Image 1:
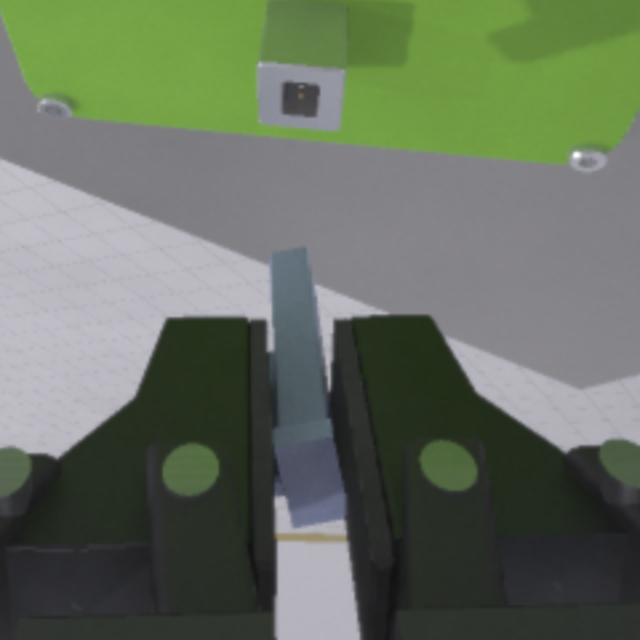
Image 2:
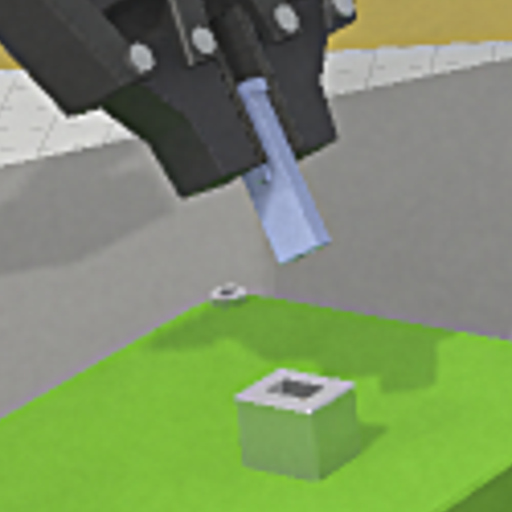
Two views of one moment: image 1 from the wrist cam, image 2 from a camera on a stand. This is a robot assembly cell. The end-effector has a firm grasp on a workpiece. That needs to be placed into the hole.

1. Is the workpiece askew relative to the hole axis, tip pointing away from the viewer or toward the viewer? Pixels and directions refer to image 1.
away
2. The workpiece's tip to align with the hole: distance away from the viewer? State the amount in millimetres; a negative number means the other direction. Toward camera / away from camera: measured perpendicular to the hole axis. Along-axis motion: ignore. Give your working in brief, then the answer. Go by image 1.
Image 1: tip at (292,274), hole at (300,99)
Image 2: tip at (305,254), hole at (294,389)
Let g be the gap along the axis, d the offset away from image 1's camera, and s the offset to the right in image 1
s ≈ 1.2 mm
In image 1 it looks 22.2 mm out along the axis: 0.83 g + 0.56 d = 22.2
In image 2 it looks 21.4 mm out along the axis: 0.92 g - 0.25 d + 0.3 s = 21.4
Solving: g = 24.0 mm, d = 4.1 mm
Answer: -4.1
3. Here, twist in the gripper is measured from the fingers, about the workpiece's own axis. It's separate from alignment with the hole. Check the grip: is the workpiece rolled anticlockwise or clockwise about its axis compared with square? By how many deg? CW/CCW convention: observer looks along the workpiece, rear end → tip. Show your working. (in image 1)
Across its tip, its midline runs from (273,278) to (311,271)
Square in the fingers, that would run from (273,274) to (311,274)
So it's rolled about 12° anticlockwise
Answer: anticlockwise, 12°
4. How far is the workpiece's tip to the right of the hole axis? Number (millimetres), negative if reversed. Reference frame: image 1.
1.2
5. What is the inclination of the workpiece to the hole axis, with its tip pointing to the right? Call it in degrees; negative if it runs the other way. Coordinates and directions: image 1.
-7
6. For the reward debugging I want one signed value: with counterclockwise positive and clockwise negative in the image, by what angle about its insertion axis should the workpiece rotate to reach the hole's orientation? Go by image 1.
-12°
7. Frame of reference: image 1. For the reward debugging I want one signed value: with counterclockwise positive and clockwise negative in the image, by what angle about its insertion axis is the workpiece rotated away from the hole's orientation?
12°
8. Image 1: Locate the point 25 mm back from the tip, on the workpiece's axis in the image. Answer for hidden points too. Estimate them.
(308,444)
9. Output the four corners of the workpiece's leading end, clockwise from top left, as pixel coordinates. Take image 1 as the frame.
(268,251), (306,244), (316,297), (279,304)
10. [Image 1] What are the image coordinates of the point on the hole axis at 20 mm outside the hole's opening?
(287,229)
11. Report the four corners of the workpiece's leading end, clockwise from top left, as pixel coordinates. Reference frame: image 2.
(279,265), (318,246), (332,242), (293,261)
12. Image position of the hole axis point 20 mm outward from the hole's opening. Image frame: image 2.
(283,275)
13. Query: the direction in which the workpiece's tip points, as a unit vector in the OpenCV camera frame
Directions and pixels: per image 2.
[0.41, 0.91, -0.11]
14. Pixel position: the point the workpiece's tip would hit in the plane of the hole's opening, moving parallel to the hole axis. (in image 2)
(319,390)
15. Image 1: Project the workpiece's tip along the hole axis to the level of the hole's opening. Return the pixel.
(306,116)
